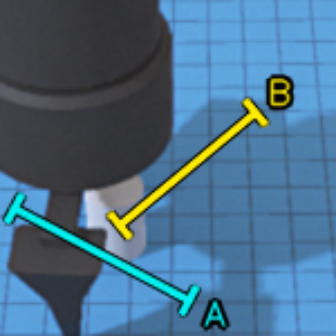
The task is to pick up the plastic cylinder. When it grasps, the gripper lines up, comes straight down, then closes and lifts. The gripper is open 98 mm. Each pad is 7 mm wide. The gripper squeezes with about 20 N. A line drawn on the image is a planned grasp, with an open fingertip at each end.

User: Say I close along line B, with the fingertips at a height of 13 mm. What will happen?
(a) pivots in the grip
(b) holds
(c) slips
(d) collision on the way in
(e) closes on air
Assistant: d
